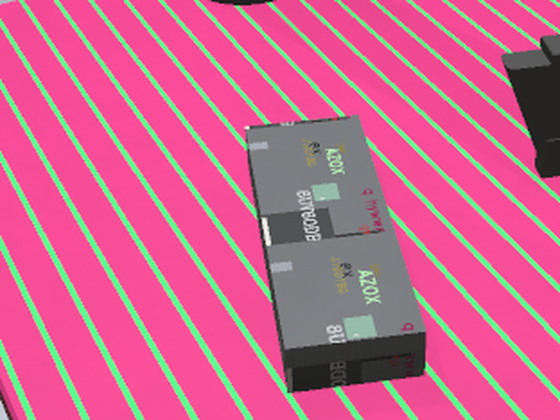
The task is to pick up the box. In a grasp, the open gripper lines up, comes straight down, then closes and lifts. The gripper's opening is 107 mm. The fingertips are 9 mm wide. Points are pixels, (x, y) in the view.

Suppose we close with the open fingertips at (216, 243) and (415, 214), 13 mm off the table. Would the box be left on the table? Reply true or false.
false
